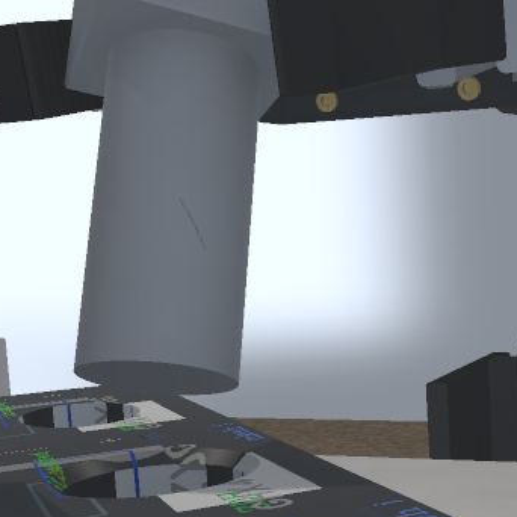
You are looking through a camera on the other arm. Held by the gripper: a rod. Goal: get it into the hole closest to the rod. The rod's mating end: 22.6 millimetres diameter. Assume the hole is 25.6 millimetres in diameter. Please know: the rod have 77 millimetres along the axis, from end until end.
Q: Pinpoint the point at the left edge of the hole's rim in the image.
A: (58, 479)
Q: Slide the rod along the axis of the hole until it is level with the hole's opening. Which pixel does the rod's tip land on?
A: (164, 468)
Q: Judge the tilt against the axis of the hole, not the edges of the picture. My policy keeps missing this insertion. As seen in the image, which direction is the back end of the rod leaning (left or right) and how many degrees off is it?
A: Right, 10 degrees
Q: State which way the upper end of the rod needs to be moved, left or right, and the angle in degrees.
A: Left, 10 degrees
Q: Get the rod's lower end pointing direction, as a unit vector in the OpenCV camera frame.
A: [-0.05, 0.97, -0.23]
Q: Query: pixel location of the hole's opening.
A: (153, 470)
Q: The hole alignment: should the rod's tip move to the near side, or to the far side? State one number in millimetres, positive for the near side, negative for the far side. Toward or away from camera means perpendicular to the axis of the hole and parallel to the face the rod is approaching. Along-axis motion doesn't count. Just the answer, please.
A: 0.6
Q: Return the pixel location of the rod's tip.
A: (157, 379)
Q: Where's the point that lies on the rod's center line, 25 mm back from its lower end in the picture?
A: (172, 209)
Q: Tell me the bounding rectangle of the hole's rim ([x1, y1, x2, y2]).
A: [58, 450, 245, 494]
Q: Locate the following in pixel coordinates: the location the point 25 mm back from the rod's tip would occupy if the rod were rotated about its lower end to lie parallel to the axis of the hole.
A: (142, 197)
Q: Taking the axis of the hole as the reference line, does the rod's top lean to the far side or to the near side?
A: far side
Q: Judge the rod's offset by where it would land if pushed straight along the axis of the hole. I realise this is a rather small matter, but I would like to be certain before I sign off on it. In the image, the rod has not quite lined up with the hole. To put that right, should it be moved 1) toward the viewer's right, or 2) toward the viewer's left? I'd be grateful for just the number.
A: 2
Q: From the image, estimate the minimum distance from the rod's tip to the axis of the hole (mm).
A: 1.6
